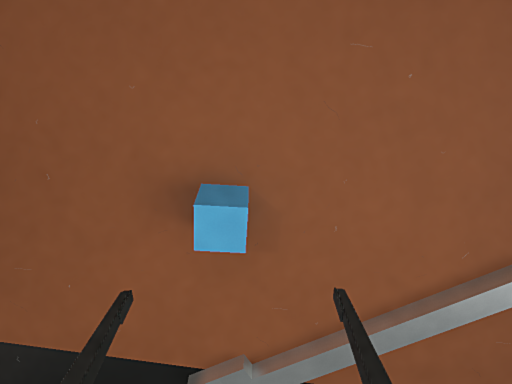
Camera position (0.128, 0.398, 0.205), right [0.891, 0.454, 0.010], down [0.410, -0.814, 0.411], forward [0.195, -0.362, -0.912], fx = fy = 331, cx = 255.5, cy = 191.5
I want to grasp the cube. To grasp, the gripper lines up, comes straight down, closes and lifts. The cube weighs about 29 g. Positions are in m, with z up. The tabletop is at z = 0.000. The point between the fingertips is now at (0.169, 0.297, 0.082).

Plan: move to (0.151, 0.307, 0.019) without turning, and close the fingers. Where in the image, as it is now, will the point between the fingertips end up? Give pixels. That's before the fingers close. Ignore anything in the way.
(219, 203)

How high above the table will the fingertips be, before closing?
0.019 m

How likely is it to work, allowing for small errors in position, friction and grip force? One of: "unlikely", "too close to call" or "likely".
likely
